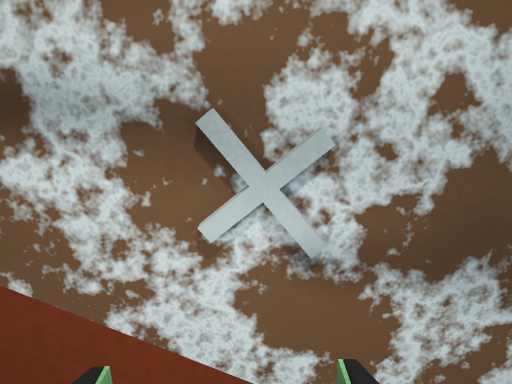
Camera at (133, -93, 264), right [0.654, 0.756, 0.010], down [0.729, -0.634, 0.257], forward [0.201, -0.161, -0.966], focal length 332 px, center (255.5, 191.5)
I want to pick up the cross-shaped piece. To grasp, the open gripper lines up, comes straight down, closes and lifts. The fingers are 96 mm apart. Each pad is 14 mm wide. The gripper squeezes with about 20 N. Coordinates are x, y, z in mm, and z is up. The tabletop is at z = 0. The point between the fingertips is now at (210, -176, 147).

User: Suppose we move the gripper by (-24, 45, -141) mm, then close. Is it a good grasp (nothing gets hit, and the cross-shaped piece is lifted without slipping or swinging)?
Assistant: Yes

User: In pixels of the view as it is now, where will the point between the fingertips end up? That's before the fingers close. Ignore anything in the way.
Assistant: (260, 187)

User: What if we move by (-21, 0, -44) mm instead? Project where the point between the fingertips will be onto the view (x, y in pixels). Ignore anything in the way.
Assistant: (205, 288)

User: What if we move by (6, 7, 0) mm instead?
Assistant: (246, 374)

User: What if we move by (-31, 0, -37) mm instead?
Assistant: (190, 282)
